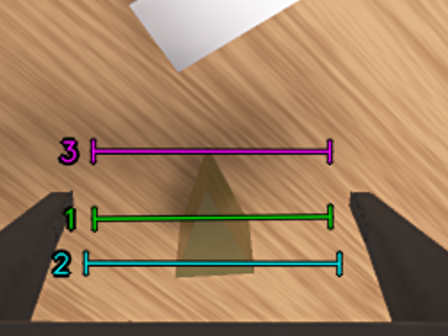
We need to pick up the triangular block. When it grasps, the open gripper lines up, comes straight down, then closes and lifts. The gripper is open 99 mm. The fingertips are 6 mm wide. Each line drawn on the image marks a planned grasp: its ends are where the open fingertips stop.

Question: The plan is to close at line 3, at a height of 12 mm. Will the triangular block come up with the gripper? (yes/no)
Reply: no
